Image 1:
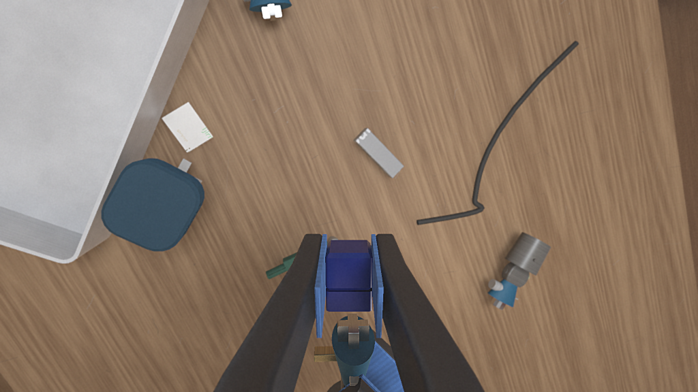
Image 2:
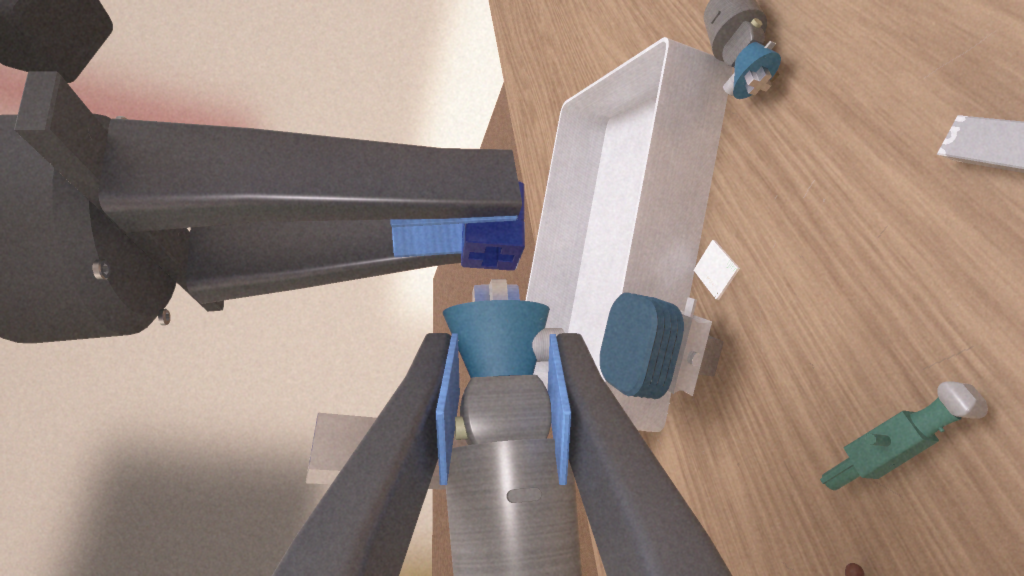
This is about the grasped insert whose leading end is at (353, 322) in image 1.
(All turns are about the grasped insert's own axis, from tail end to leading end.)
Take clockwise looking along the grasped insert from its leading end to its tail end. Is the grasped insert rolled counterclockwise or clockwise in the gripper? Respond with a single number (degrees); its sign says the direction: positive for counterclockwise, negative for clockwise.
10
